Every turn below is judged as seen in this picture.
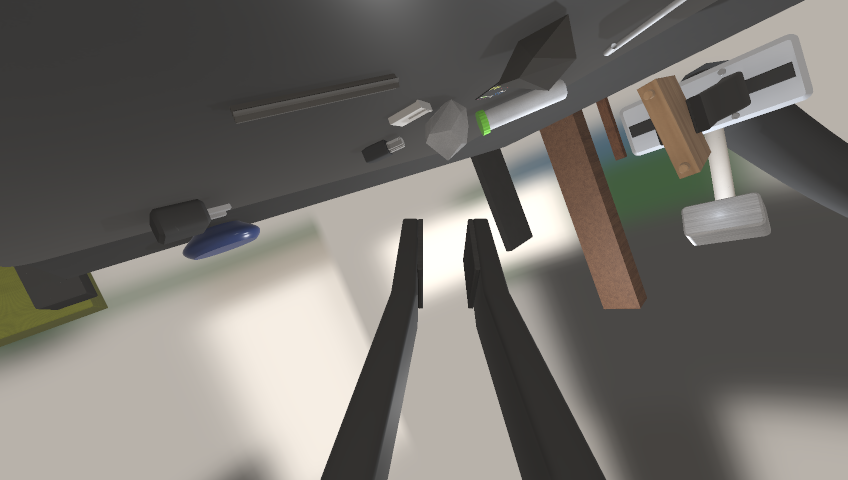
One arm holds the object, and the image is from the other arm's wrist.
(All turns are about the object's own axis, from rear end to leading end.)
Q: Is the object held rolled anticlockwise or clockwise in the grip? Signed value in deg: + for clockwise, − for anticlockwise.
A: -5.8
